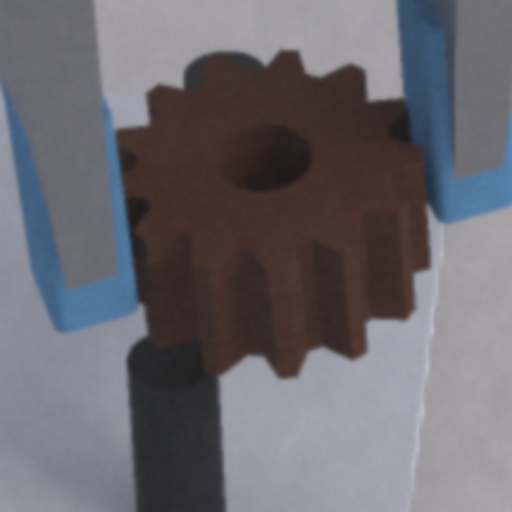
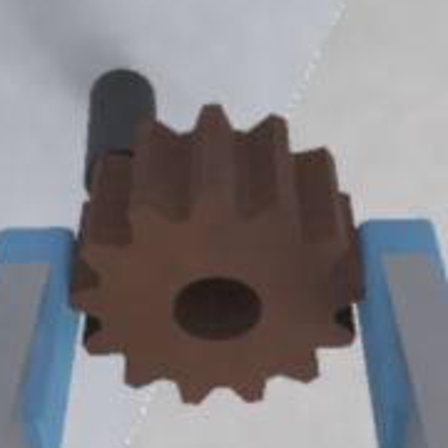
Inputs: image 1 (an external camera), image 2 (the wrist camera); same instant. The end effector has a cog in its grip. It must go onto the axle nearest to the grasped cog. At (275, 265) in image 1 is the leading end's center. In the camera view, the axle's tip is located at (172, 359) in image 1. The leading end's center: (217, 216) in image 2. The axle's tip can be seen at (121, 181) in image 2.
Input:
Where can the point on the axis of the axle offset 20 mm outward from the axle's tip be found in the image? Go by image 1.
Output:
(165, 235)

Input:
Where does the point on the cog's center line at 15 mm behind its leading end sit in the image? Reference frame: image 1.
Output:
(266, 180)

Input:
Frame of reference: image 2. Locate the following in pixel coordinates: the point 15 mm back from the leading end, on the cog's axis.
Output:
(217, 288)

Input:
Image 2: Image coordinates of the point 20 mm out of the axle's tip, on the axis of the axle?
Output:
(119, 261)

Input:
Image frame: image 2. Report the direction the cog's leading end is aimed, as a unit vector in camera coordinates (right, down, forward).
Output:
[-0.02, -0.64, 0.77]

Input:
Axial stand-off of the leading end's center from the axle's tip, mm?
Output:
11 mm

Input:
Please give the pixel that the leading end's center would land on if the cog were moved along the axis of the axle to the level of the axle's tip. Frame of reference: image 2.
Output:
(212, 175)

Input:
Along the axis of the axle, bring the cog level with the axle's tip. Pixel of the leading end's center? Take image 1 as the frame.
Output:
(278, 333)

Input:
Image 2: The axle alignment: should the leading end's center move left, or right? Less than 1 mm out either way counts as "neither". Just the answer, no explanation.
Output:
left

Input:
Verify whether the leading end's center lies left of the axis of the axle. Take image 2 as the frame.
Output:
no

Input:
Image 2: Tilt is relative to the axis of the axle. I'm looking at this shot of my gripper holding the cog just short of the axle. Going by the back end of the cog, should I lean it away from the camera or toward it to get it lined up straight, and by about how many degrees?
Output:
Toward the camera, 4.8°

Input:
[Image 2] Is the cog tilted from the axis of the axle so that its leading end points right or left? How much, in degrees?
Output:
right, 4.0 degrees

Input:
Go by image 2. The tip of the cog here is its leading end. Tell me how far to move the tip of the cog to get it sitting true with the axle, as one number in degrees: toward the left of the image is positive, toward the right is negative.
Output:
4.0°
